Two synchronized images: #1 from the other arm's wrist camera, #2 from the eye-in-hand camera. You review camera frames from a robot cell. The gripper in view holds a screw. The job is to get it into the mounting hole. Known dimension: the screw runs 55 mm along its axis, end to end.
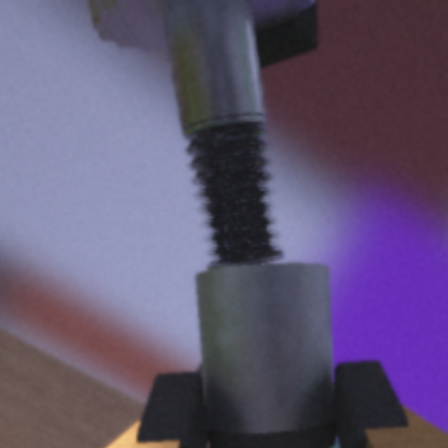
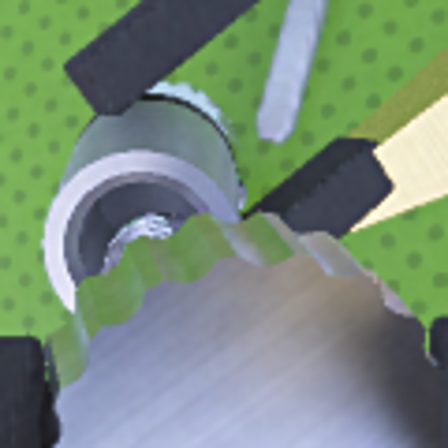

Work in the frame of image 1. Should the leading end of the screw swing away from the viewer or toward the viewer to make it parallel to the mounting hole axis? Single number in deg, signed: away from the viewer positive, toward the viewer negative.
-10

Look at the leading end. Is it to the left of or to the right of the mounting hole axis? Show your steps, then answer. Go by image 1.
Leading end at (245, 264), mounting hole at (261, 271)
Gap along the axis ≈ 1.5 mm
Pushed straight in, it lands at (246, 272)
Its miss has a component of 15.4 px to the left
Scale that way ≈ 5.11 px/mm
Offset = 15.4 / 5.11 = 3.0 mm
So: left

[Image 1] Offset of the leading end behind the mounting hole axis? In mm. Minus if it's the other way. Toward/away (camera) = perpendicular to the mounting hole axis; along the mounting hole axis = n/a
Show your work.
Image 1: leading end at (245, 264), mounting hole at (261, 271)
Image 2: leading end at (160, 268), mounting hole at (142, 250)
Let g be the gap along the axis, d the offset away from image 1's camera, and s the offset to the right in image 1
s ≈ -3.0 mm
In image 1 it looks 1.6 mm out along the axis: 0.99 g - 0.1 d = 1.6
In image 2 it looks 2.7 mm across the axis (right is positive): -0.7 d - 0.71 s = 2.7
Solving: g = 1.5 mm, d = -0.8 mm
So: -0.8

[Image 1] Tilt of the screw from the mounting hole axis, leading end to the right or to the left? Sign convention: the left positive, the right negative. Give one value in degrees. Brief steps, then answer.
Leading end at (245, 264)
30 mm back along its center line: (218, 89)
If it were straight, that would be at (235, 96)
The difference has a component of 15.7 px to the left
At about 5.51 px/mm, that's 15.7 / 5.51 = 2.8 mm
Its tail end leans asin(2.8 / 30) = 5° that way, so its leading end points to the right
So: -5
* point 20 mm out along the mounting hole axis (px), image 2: (134, 306)
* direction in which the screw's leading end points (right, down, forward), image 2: [-0.18, -0.44, 0.88]
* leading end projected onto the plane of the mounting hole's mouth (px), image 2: (161, 264)
